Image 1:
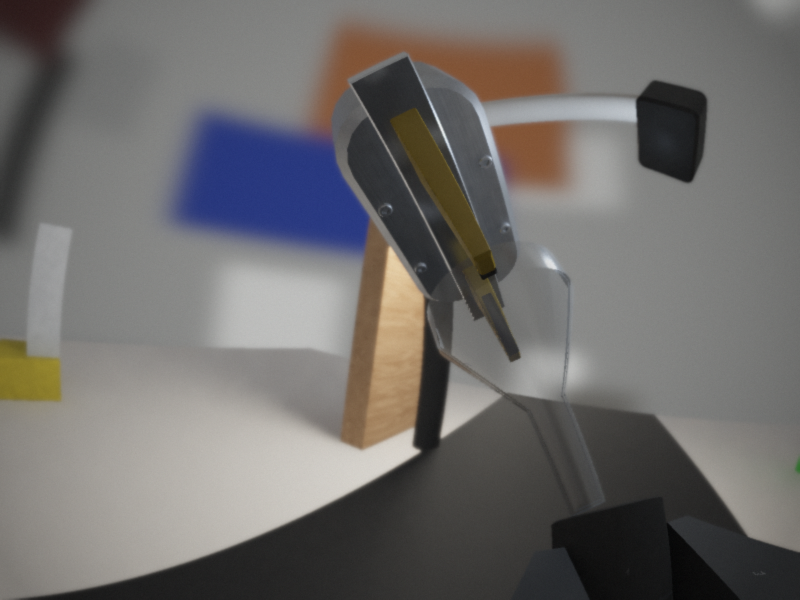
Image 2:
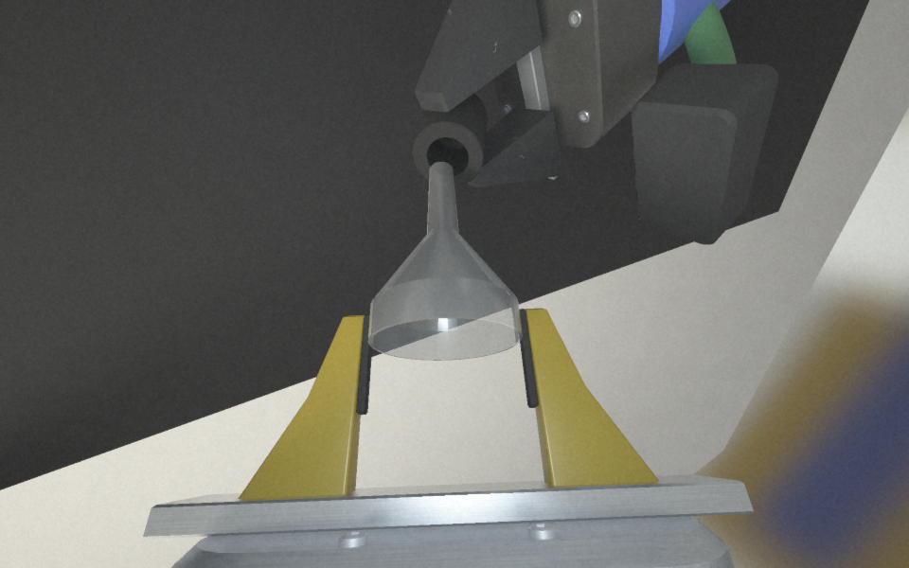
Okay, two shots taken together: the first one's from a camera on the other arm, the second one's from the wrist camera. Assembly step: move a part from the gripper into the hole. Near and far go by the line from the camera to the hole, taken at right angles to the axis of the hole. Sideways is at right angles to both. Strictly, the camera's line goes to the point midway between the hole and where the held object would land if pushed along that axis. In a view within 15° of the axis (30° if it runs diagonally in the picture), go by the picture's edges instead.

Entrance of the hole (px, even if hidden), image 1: (607, 512)
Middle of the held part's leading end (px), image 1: (588, 508)
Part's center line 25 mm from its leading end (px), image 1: (551, 415)
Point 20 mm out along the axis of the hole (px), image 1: (594, 431)
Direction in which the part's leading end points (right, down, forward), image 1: [0.19, 0.73, -0.66]
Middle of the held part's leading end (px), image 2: (441, 170)
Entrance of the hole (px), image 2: (447, 157)
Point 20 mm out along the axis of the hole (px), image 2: (439, 191)
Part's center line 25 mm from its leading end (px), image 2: (442, 227)
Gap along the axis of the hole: 2.1 mm
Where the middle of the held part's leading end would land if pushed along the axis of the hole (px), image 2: (442, 167)
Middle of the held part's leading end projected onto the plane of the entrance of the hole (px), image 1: (589, 517)
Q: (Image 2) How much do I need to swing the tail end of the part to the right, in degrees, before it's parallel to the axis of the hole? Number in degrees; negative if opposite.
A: -11.4
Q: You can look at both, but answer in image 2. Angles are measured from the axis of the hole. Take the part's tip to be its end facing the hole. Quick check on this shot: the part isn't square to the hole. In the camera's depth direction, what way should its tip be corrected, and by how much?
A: Away from the camera, 11.4°
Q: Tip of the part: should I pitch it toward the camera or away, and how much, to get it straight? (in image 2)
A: Away, 11.4°
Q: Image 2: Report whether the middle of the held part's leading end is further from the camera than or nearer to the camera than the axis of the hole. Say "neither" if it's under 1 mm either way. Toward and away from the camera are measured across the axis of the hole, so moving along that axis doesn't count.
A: Further
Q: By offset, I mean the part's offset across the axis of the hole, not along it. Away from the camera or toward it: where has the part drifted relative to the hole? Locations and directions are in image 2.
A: Away from it
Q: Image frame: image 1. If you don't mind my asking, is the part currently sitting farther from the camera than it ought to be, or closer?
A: farther
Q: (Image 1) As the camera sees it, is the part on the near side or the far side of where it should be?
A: the far side
